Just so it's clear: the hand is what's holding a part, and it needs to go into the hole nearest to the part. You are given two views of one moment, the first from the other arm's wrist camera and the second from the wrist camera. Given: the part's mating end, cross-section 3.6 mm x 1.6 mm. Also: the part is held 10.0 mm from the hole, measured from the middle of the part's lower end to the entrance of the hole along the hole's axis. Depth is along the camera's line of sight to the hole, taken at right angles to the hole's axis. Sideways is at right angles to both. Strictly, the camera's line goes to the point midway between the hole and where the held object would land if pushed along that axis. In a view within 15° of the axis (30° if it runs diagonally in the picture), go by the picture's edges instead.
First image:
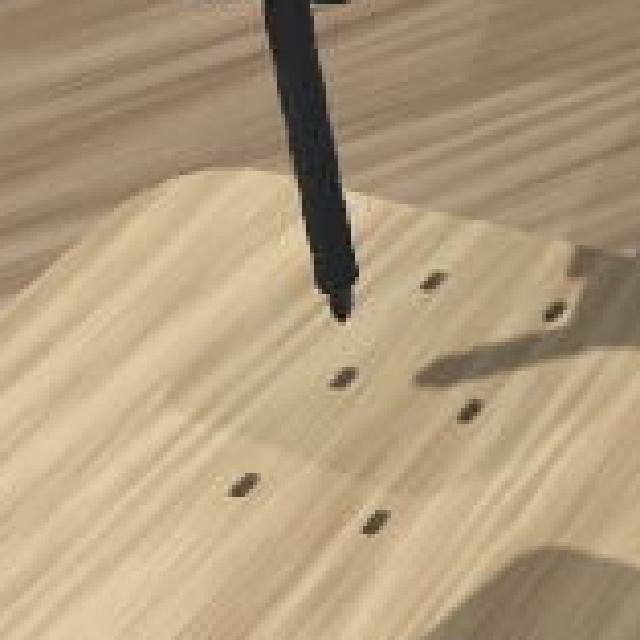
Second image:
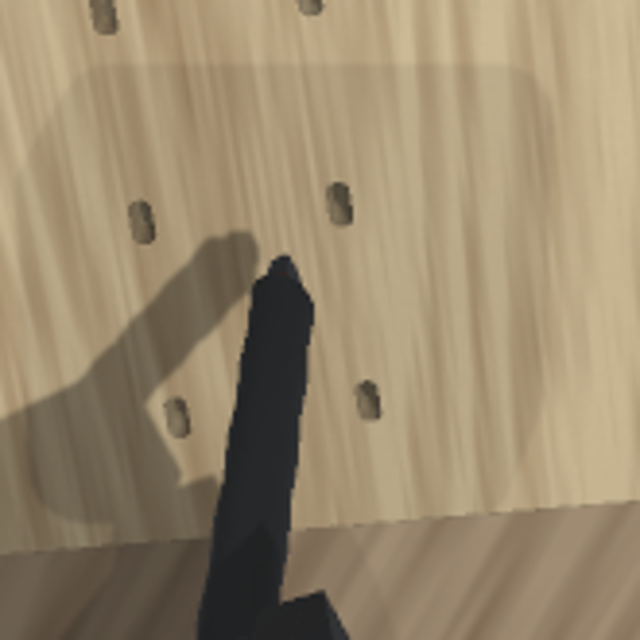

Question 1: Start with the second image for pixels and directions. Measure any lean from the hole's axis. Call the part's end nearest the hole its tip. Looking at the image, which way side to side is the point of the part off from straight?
Left
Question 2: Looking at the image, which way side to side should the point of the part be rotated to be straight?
Right
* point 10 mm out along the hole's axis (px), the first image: [325, 305]
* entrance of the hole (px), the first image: [344, 378]
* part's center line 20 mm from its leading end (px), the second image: [261, 458]
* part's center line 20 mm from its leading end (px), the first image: [312, 148]
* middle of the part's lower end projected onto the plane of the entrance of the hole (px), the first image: [362, 388]
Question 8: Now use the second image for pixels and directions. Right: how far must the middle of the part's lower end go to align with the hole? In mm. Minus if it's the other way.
2.9
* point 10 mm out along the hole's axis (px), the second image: [327, 272]
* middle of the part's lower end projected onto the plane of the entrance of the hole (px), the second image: [303, 199]
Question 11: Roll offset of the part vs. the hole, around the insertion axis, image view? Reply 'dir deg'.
ccw 17
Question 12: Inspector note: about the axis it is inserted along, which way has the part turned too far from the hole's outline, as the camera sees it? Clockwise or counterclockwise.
counterclockwise
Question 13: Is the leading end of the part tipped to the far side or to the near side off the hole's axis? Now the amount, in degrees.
5° to the near side
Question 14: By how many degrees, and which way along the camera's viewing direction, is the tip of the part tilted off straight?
5° toward the camera
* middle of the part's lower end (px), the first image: [344, 315]
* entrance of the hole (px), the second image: [339, 204]
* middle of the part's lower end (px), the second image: [288, 266]
